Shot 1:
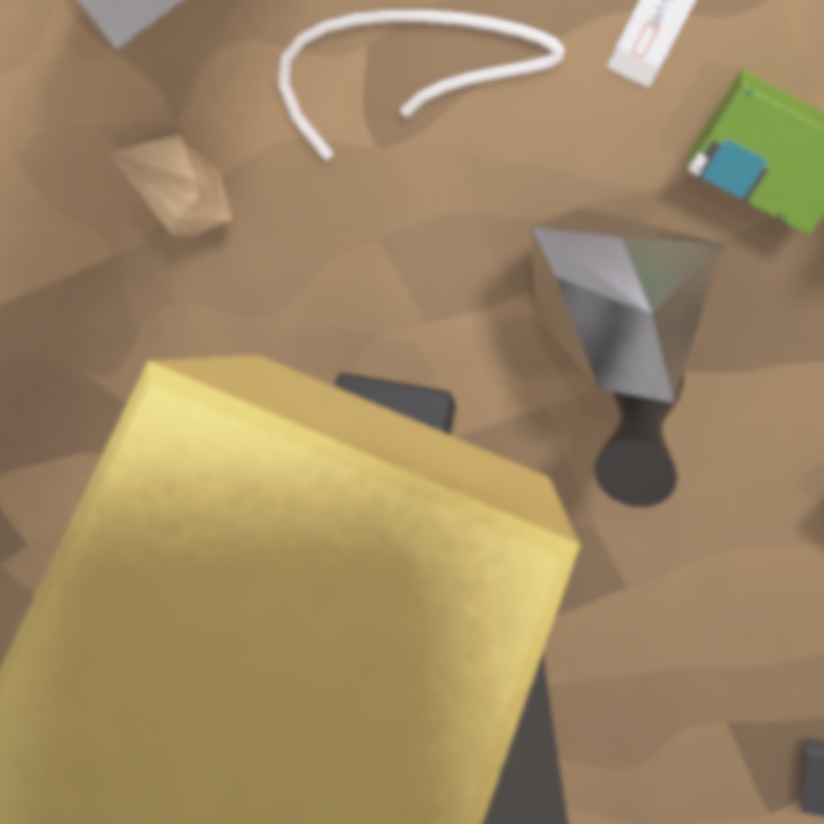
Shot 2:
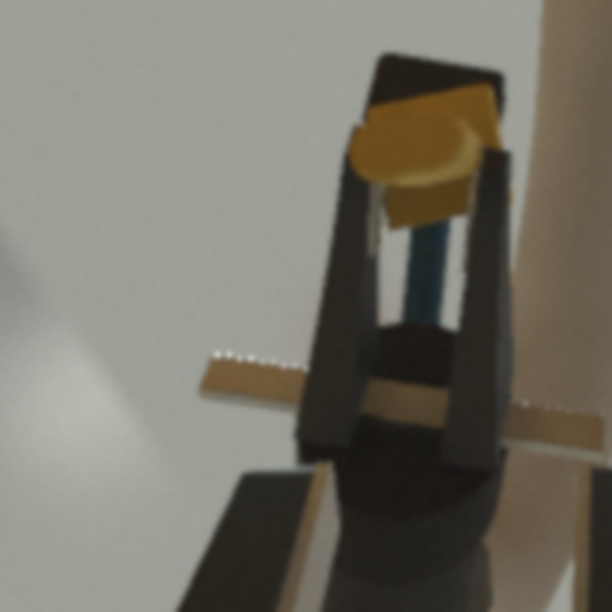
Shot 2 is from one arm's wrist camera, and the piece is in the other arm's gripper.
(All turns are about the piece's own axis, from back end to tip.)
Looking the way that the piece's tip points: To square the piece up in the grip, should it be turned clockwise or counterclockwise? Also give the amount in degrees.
counterclockwise, 21.7 deg
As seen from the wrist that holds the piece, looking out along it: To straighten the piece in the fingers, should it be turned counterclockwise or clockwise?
counterclockwise
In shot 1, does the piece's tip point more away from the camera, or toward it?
away
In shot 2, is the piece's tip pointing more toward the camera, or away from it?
toward
